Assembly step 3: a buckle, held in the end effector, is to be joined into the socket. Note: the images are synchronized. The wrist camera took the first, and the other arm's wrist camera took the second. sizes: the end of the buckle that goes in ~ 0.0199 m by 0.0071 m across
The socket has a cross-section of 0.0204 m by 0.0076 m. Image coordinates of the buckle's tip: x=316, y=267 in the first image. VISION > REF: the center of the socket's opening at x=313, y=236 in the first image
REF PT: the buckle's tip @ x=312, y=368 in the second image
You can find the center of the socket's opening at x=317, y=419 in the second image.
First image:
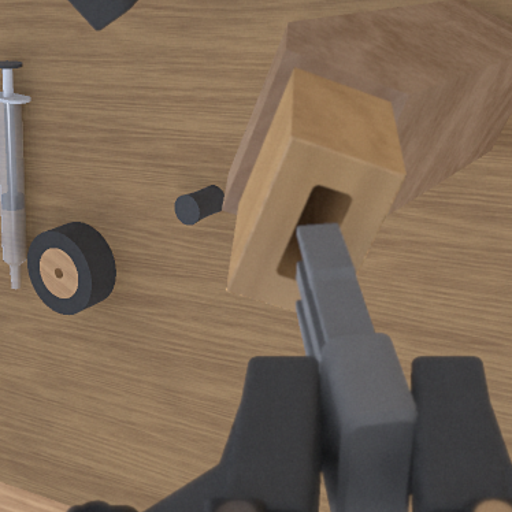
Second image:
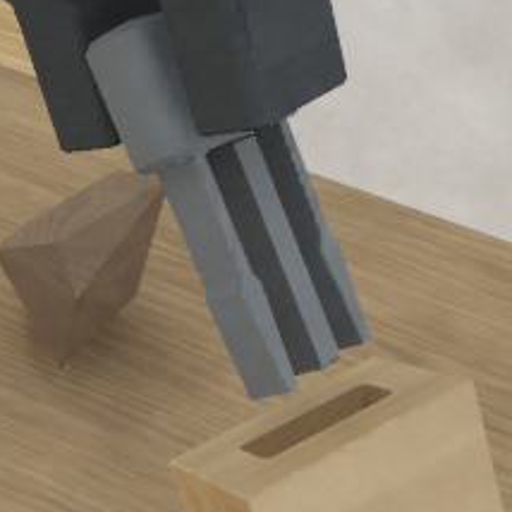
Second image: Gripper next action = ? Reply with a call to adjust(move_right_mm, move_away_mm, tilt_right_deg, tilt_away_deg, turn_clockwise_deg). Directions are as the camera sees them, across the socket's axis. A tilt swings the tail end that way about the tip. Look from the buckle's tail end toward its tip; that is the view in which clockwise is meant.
adjust(-1.3, -2.2, 5, -9, 20)

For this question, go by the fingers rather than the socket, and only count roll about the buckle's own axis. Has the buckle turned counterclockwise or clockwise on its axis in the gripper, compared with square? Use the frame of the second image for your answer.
Clockwise

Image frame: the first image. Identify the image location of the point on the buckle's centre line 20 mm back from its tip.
x=338, y=345

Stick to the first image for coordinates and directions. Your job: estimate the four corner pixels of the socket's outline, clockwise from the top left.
x=314, y=183, x=354, y=196, x=312, y=285, x=274, y=274

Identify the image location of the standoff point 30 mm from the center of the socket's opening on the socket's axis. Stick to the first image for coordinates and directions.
x=314, y=346

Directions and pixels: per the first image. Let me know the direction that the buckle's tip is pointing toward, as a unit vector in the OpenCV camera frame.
[-0.22, -0.48, 0.85]

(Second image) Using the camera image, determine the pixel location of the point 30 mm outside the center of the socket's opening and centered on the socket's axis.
x=249, y=193

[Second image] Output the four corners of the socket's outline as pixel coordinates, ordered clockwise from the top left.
x=236, y=447, x=362, y=382, x=396, y=391, x=266, y=460

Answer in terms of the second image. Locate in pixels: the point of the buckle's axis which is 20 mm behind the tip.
x=253, y=221

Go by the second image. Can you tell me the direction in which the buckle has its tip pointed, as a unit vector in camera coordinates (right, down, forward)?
[0.38, 0.89, 0.24]

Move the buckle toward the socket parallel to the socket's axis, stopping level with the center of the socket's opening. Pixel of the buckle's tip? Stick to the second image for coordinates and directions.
x=324, y=410

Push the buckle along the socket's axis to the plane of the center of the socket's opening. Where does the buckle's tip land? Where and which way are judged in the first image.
x=316, y=247
